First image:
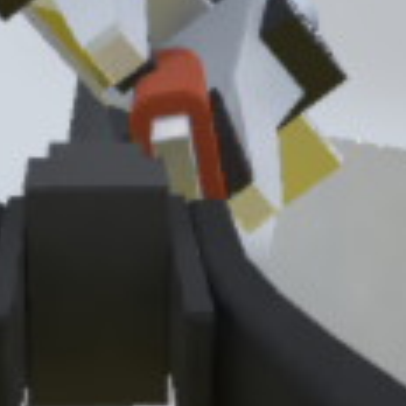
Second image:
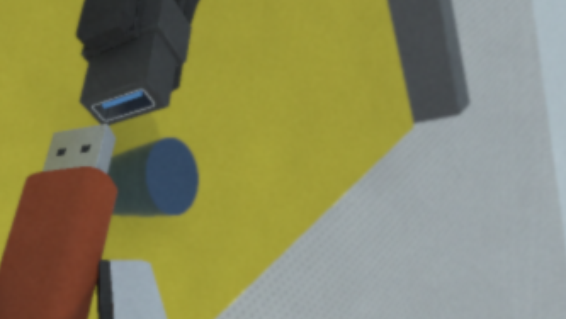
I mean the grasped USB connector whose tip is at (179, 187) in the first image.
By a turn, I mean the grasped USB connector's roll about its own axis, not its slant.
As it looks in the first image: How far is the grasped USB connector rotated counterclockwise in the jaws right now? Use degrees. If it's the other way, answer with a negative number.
-29
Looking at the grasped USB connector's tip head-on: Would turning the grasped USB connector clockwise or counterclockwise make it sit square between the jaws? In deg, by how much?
counterclockwise, 29°
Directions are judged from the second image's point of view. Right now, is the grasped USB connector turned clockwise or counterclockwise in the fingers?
counterclockwise
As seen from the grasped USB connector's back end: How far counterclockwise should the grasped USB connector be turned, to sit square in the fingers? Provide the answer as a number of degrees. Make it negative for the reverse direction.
-29
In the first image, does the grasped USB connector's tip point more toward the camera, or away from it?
toward
